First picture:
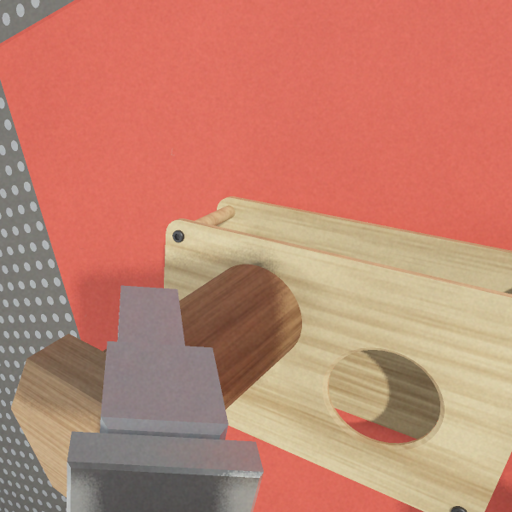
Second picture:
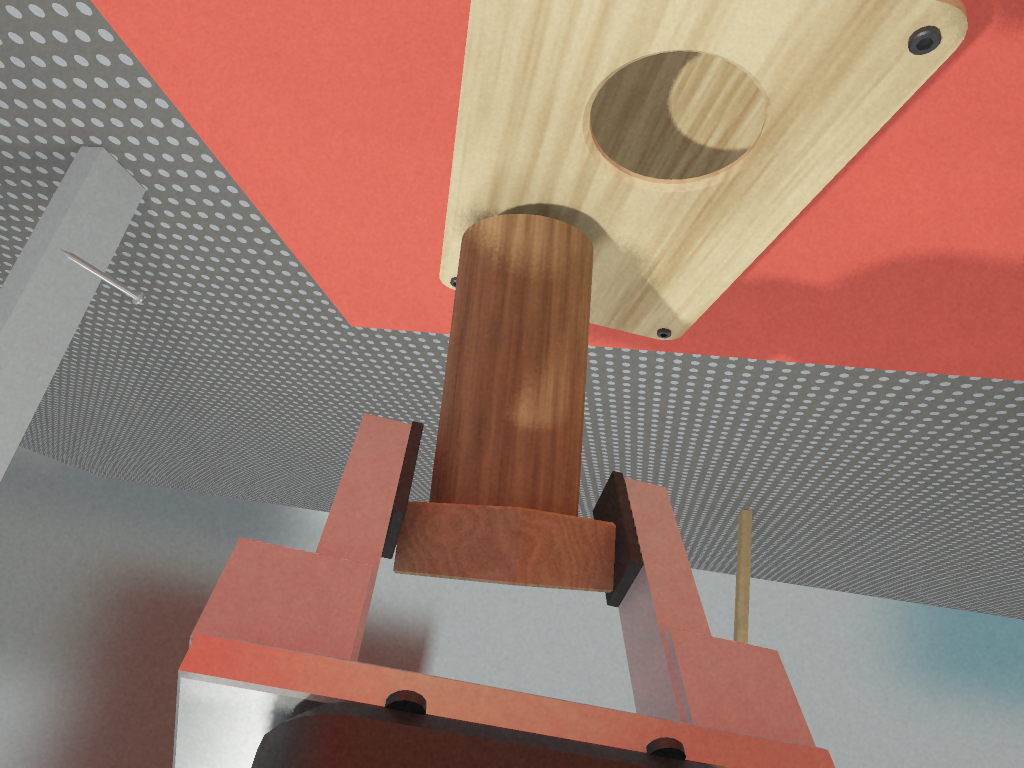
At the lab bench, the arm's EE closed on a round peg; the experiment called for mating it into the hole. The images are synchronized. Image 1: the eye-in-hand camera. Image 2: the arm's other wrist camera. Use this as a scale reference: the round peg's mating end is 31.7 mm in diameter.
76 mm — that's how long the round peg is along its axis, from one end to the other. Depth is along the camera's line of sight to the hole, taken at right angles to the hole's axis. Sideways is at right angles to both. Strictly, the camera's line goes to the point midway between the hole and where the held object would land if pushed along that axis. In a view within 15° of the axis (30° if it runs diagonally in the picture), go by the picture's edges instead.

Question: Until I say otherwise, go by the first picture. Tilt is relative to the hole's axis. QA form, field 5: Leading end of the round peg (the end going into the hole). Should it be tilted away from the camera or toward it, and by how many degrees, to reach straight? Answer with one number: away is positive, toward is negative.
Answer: 7.9°
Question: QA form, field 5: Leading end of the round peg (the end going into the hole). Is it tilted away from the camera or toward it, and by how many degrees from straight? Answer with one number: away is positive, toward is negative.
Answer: -7.9°
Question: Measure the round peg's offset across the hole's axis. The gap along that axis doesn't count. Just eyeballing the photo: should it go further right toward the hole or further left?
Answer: It should go further right.
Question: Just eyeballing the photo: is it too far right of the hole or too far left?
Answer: It's too far left.
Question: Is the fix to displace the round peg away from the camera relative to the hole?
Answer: Yes
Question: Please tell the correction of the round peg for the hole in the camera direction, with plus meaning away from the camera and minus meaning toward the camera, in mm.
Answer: +1.1 mm
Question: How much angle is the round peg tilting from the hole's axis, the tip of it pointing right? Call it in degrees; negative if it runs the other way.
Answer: +2.6
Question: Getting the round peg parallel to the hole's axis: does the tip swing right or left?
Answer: left
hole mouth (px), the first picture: (379, 400)
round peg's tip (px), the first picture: (255, 311)
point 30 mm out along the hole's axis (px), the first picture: (346, 454)
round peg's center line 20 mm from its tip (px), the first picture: (217, 340)
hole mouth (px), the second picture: (673, 130)
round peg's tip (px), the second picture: (527, 249)
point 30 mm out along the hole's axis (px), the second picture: (659, 262)
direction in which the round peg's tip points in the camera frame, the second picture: [0.09, -0.96, 0.28]
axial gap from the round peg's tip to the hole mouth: 6.5 mm
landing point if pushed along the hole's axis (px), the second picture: (531, 227)
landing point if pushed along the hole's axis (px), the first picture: (264, 304)
